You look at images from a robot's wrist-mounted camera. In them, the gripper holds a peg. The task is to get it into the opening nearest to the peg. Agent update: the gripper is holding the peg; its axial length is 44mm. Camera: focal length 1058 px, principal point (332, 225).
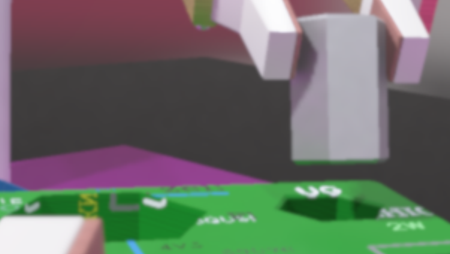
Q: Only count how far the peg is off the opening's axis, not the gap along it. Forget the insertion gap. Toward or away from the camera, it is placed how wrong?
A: Too much toward the camera
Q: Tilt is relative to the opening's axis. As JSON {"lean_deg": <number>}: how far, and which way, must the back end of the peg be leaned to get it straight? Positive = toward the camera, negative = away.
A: {"lean_deg": 11}
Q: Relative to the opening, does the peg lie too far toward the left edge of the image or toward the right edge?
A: It lies too far toward the right edge.
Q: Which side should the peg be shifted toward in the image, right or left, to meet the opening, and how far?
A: Left, 2.5 mm
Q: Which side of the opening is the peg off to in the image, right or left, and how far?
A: Right, 2.5 mm
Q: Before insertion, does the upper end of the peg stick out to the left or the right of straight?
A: left
